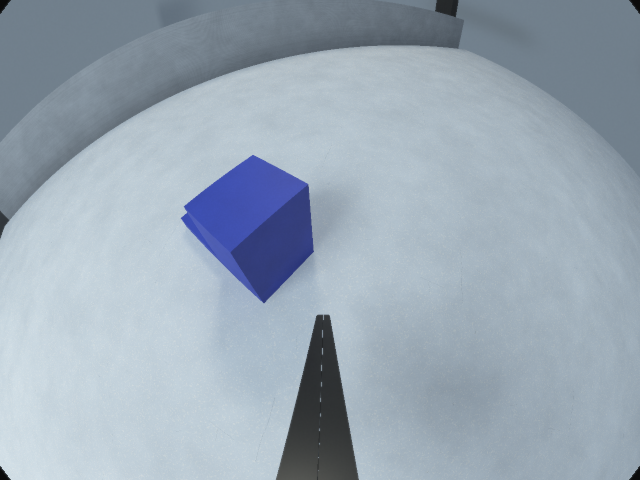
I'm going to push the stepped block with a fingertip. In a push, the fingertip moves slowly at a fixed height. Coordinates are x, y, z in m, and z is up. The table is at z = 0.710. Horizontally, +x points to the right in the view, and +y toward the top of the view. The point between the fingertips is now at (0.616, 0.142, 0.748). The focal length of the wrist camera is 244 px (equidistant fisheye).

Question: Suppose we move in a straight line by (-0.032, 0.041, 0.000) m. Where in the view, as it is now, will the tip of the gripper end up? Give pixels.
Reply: (265, 245)

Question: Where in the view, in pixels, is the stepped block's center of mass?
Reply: (248, 229)

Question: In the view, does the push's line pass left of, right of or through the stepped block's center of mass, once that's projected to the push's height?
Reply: Through it

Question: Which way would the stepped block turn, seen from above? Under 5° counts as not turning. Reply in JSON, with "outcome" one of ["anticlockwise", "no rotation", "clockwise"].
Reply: {"outcome": "no rotation"}

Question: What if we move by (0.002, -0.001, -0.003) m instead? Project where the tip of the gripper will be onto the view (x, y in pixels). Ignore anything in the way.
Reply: (327, 321)

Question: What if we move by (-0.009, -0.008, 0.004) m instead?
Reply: (303, 331)

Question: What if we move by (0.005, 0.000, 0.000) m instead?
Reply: (333, 317)

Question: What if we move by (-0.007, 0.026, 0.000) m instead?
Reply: (308, 269)

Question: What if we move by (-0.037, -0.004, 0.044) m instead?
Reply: (211, 290)

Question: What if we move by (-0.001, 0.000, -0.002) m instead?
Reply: (321, 318)

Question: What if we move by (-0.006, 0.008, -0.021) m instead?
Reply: (313, 313)

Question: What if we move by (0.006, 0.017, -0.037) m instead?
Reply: (332, 308)
